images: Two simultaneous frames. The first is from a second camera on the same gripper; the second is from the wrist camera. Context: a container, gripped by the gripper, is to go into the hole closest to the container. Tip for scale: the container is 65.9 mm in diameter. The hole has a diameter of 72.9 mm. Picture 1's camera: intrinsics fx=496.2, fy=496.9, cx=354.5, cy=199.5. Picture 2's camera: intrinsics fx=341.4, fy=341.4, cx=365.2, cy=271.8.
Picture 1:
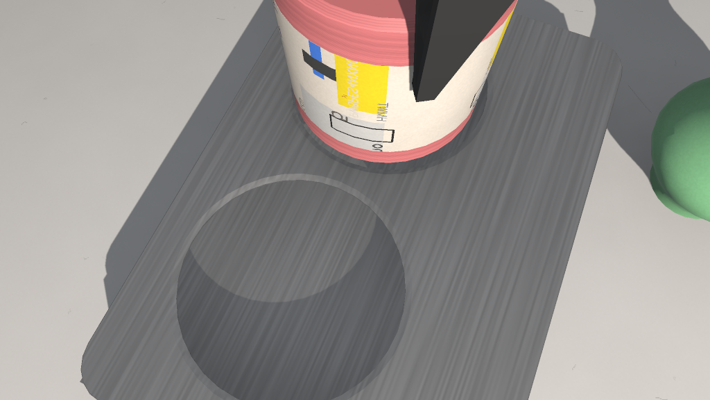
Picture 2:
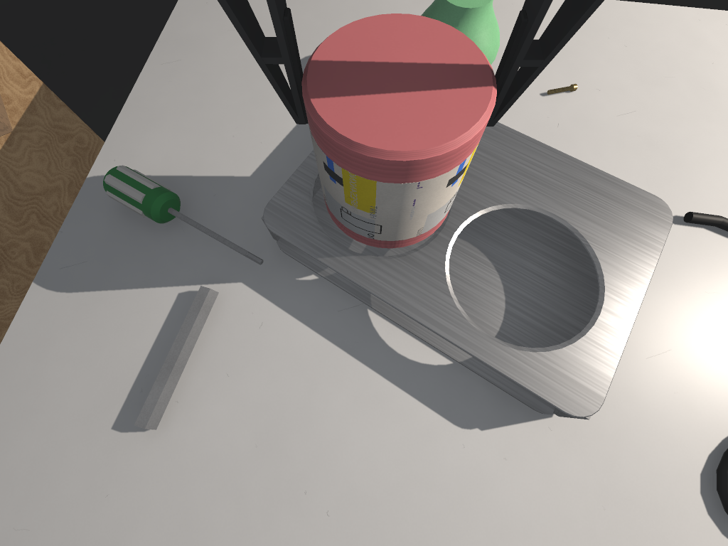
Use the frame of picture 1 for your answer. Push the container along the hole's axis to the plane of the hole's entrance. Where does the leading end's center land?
(384, 88)

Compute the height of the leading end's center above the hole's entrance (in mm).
4

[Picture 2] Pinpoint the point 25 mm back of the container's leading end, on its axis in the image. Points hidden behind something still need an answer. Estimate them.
(390, 161)

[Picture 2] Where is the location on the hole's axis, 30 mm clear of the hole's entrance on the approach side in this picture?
(382, 156)

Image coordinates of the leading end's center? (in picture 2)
(387, 192)

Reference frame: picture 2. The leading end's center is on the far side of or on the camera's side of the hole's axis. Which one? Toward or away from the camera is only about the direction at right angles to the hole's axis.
camera's side

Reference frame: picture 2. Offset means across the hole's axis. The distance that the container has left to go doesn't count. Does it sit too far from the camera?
No.

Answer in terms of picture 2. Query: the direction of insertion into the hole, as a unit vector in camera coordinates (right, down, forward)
[0.01, 0.34, 0.94]

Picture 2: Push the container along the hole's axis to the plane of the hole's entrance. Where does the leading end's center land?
(387, 196)

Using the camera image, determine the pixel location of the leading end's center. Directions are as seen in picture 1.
(385, 81)

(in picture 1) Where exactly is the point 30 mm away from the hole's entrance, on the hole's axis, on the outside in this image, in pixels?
(393, 23)

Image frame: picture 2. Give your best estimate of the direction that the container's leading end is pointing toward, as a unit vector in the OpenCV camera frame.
[0.00, 0.35, 0.94]

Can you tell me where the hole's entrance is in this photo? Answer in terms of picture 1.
(389, 79)

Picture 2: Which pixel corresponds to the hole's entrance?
(380, 193)

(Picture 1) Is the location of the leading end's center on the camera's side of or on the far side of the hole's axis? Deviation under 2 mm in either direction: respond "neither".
camera's side

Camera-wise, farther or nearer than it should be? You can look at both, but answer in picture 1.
Nearer
